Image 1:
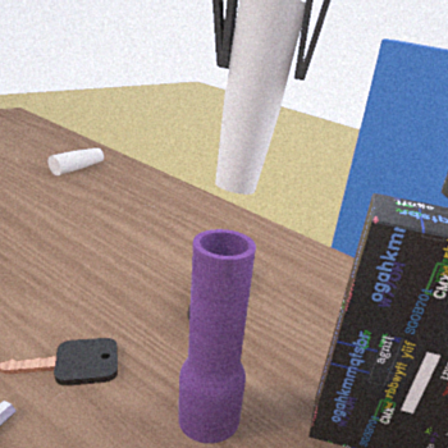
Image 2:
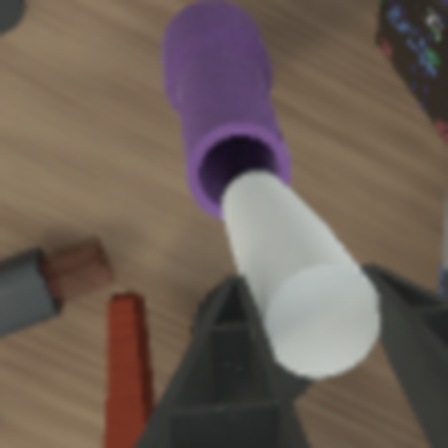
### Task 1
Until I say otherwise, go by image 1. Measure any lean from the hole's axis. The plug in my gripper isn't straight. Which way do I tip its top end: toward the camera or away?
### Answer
Toward the camera.
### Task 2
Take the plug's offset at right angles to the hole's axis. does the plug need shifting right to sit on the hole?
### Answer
no
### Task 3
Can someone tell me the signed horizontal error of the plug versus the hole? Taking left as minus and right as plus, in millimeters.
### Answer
+1.6 mm
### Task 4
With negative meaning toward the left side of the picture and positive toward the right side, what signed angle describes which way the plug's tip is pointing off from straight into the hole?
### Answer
-6°
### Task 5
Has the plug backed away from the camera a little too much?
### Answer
Yes
